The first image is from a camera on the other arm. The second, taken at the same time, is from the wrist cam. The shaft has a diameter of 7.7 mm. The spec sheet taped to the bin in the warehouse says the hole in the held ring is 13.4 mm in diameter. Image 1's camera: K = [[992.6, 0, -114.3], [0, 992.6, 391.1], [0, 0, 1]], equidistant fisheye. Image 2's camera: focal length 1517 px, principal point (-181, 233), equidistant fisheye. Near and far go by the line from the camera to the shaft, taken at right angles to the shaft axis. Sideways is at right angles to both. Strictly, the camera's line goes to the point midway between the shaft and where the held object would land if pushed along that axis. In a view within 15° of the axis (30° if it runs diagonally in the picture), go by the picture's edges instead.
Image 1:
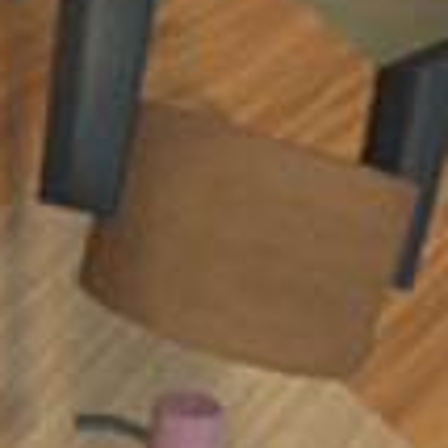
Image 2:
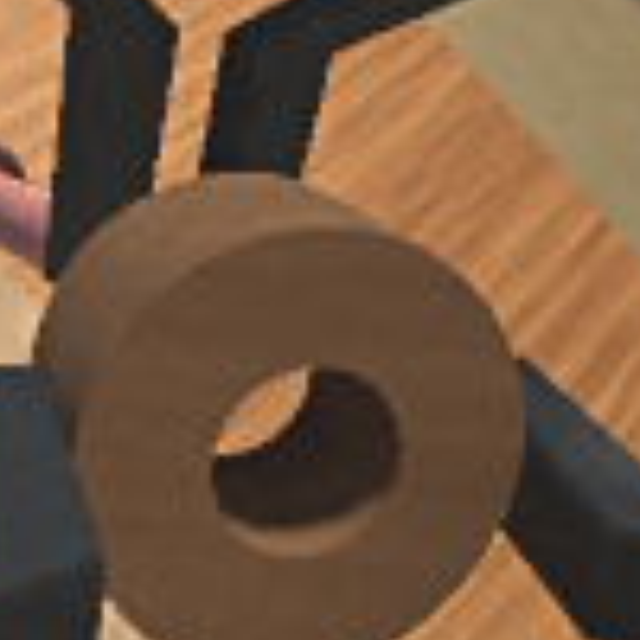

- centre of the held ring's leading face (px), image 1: (219, 320)
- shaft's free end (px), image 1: (188, 404)
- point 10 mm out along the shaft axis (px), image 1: (199, 316)
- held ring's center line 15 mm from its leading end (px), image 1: (259, 185)
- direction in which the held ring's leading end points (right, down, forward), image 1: [-0.21, 0.91, 0.35]
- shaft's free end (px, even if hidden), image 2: (214, 327)
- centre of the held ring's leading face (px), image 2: (229, 373)
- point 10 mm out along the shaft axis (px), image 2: (271, 359)
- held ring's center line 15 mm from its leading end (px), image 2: (286, 438)
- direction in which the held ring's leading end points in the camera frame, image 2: [-0.01, -0.21, 0.98]
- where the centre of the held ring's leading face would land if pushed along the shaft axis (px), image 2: (180, 343)
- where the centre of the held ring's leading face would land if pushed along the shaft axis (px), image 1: (209, 398)
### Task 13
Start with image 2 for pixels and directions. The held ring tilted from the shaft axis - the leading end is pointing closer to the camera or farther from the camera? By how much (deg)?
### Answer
10° farther
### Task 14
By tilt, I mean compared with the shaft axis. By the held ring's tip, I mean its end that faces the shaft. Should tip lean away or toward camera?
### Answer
toward
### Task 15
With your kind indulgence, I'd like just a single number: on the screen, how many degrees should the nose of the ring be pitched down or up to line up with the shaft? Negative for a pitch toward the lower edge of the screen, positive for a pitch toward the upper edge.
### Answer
-6°
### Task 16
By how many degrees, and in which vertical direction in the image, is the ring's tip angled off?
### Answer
6° up
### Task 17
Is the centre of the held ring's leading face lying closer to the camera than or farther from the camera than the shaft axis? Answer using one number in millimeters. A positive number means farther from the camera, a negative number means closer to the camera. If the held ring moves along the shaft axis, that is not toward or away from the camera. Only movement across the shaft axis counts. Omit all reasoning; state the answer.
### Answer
-2
